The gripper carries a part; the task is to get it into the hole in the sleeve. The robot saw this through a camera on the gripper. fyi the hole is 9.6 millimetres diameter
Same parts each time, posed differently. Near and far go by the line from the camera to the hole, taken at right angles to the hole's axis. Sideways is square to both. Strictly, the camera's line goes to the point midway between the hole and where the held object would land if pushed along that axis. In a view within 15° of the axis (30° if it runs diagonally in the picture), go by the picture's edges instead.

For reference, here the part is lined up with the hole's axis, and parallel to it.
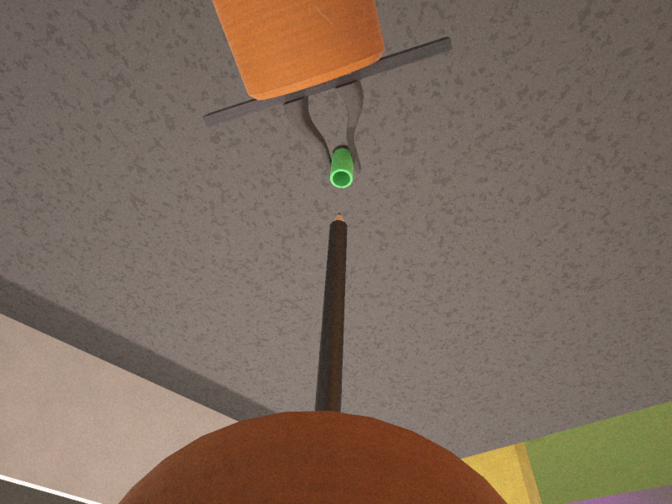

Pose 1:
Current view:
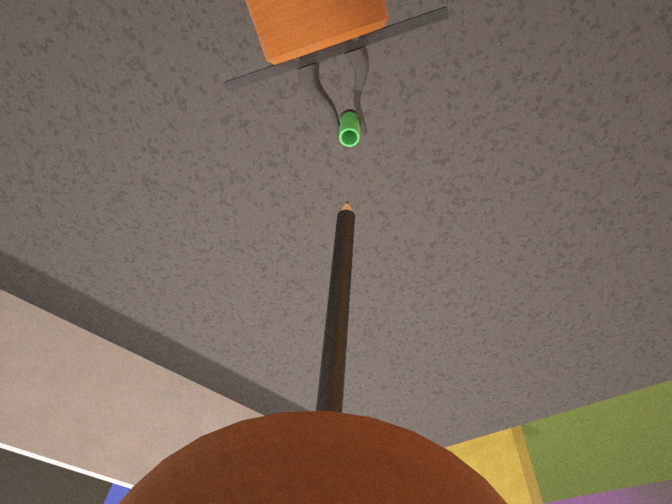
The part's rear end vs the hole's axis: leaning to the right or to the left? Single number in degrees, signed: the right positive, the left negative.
-2
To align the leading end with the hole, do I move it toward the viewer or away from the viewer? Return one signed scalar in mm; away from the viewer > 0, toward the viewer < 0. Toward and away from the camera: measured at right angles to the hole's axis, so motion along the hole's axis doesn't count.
3.0
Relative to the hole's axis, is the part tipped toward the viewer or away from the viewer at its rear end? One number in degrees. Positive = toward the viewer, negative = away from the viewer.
-4
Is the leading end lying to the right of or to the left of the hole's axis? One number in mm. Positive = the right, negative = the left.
0.3
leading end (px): [347, 201]
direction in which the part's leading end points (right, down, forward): [0.08, -0.75, 0.66]

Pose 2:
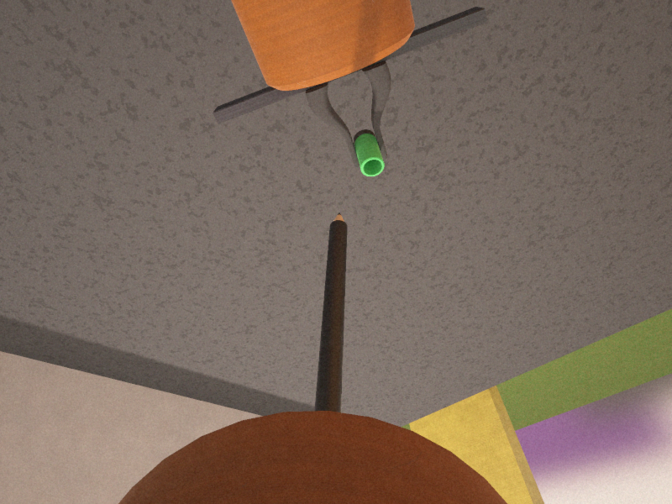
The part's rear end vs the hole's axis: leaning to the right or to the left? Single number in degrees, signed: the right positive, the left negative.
-8
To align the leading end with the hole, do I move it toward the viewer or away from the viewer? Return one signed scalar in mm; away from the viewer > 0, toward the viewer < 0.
-3.6
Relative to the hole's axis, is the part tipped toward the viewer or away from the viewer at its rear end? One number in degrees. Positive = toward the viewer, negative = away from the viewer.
7
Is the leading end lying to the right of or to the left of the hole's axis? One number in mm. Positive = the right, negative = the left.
-21.0
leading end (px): [339, 213]
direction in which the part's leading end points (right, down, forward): [0.04, -0.70, 0.71]

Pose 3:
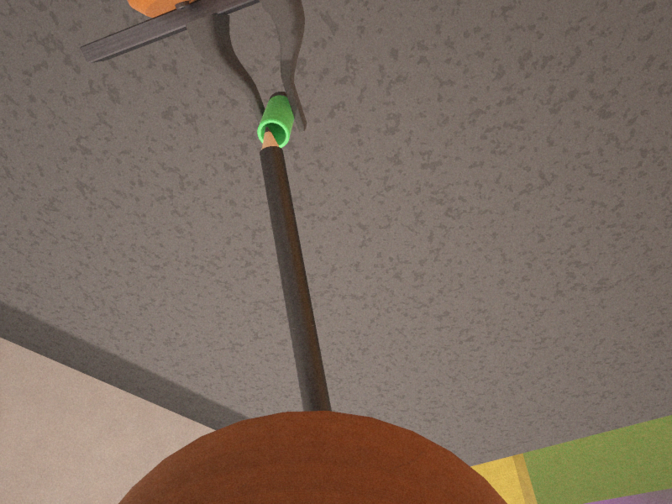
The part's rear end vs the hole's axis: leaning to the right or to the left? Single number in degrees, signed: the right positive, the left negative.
25
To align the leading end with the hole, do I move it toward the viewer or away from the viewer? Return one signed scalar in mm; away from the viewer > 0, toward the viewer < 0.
6.0
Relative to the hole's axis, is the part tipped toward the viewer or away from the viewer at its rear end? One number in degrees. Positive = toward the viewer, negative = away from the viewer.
-24
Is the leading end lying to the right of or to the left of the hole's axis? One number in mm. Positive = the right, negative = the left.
-3.0
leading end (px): [266, 127]
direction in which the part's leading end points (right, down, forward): [-0.20, -0.95, 0.25]
